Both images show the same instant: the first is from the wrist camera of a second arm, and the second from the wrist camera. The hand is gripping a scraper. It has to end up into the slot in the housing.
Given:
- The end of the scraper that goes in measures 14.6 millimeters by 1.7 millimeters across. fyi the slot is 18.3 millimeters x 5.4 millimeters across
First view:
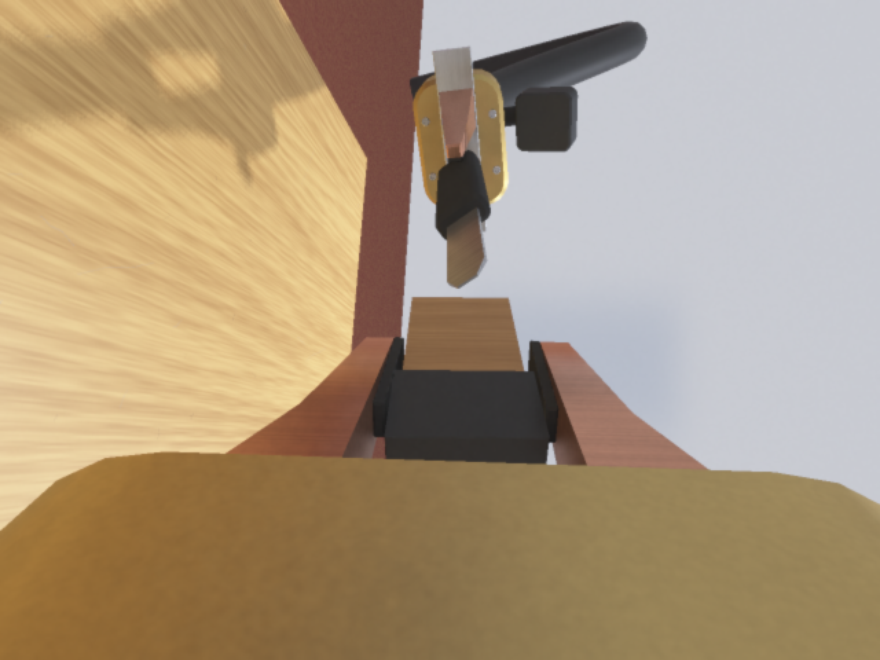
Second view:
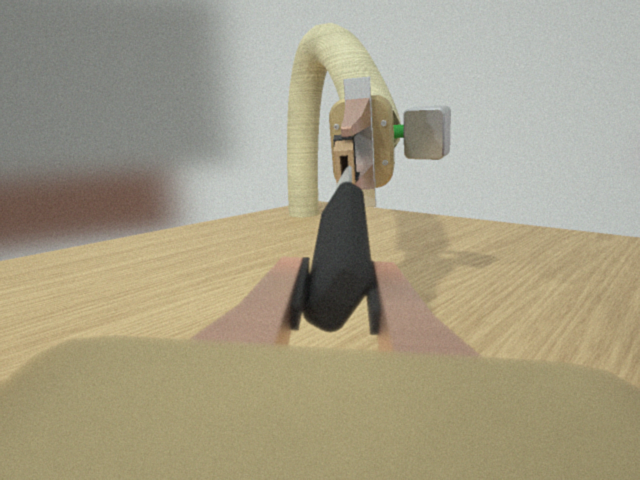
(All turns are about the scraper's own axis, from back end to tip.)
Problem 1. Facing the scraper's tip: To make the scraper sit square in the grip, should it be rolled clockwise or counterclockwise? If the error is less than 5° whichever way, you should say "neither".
clockwise
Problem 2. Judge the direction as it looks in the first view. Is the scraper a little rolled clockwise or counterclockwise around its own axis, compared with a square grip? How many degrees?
counterclockwise, 29.0°
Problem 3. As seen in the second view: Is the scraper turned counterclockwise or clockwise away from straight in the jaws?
clockwise
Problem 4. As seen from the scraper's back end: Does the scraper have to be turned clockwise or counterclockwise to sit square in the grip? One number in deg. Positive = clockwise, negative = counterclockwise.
-29.0
